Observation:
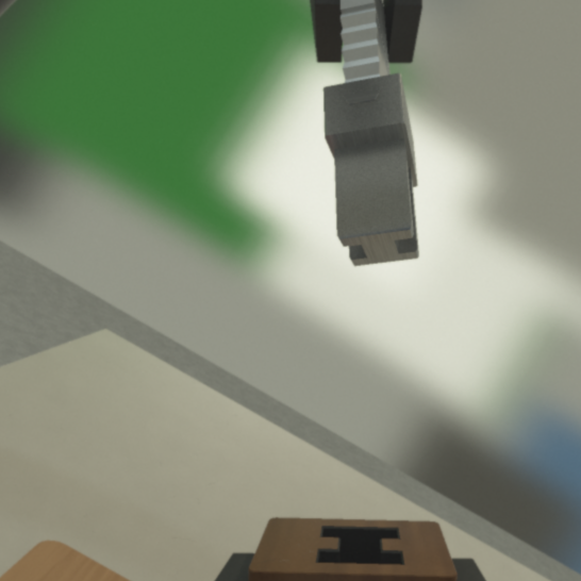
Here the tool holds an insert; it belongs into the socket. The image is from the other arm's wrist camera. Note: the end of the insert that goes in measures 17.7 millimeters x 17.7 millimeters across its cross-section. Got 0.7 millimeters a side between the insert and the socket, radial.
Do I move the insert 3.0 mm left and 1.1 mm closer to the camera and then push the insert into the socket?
Not yet. Swing the insert's back end 4 degrees right and 20 degrees closer to the camera, pivoting on its tip. Roll it 12 degrees counterclockwise, as seen from its back end. Then make that move, and slide it straight in.
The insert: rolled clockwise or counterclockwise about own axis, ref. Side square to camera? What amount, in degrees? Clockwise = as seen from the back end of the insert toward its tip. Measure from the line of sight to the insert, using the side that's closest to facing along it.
8 degrees clockwise
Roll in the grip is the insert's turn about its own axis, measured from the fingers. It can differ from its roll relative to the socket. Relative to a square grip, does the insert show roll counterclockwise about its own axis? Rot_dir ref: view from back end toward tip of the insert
no
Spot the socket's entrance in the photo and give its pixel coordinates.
(360, 543)
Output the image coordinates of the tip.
(380, 249)
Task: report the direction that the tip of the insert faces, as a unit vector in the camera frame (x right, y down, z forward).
[0.05, 0.94, -0.35]
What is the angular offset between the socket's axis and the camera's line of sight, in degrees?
66
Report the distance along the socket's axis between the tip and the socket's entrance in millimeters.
71.8 mm
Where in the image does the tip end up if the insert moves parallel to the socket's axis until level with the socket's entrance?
(372, 542)
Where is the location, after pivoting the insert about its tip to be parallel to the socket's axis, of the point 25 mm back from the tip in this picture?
(382, 148)
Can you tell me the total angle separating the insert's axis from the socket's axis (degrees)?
20
